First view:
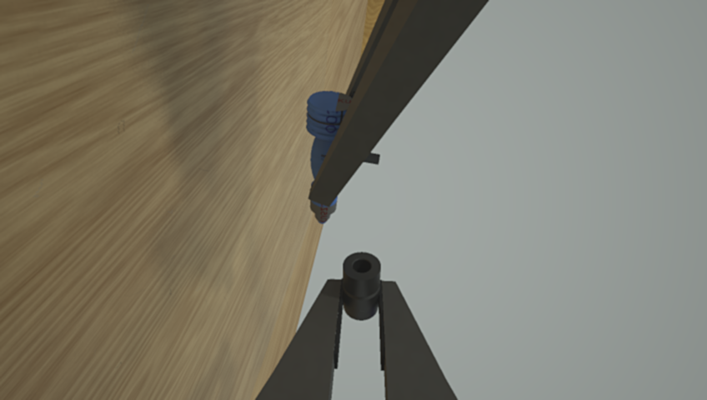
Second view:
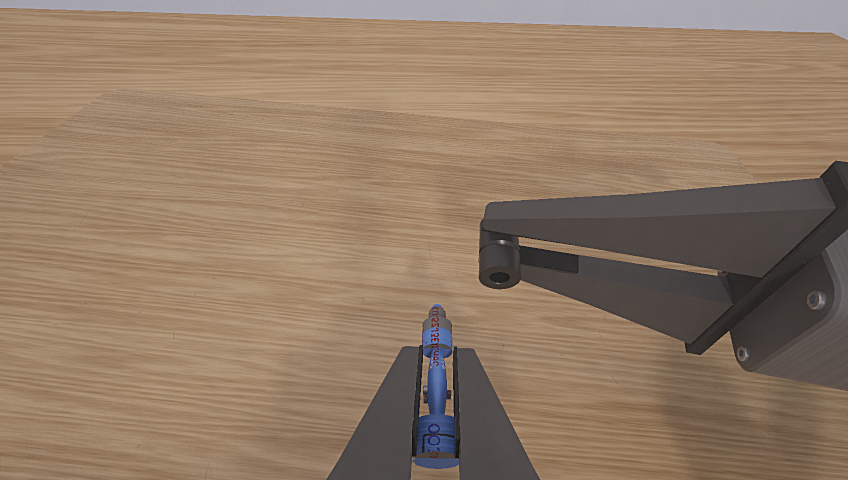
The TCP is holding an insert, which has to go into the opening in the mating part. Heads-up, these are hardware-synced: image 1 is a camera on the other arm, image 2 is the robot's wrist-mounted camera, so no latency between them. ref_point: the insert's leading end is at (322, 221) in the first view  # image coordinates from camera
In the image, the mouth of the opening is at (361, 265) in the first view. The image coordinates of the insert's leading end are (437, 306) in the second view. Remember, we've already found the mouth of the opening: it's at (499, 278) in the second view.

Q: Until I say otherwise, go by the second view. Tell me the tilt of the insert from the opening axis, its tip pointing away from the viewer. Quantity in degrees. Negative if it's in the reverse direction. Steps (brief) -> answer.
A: If it were straight, the insert would be seen about 61° from end-on
It's seen about 54° from end-on
Its rear end leans 61 - 54 = 7° toward the viewer, so its tip points away from the viewer
Final answer: +7

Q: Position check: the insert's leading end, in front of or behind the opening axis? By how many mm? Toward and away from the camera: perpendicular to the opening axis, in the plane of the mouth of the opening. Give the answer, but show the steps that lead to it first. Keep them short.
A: The second view: tip at (437, 306), opening at (499, 278)
The first view: tip at (322, 221), opening at (361, 265)
Let g be the gap along the axis, d the offset away from the second view's camera, and s the offset to the right in the second view
s ≈ -20.9 mm
In the second view it looks 10.0 mm out along the axis: 0.83 g + 0.55 d + 0.05 s = 10.0
In the first view it looks -16.2 mm across the axis (right is positive): -1.0 d + 0.03 s = -16.2
Solving: g = 3.0 mm, d = 15.6 mm
Final answer: 15.6 mm behind
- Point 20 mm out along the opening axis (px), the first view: (362, 221)
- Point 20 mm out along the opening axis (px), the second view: (500, 334)
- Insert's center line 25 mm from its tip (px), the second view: (437, 371)
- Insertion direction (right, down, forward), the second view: [0.09, -0.78, 0.62]
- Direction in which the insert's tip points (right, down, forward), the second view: [0.02, -0.71, 0.71]
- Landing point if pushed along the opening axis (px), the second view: (437, 299)
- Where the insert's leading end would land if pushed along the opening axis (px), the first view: (322, 226)

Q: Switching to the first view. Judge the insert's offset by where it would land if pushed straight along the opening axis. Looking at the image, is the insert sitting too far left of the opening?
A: Yes

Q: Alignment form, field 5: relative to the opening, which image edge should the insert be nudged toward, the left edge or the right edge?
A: Right edge
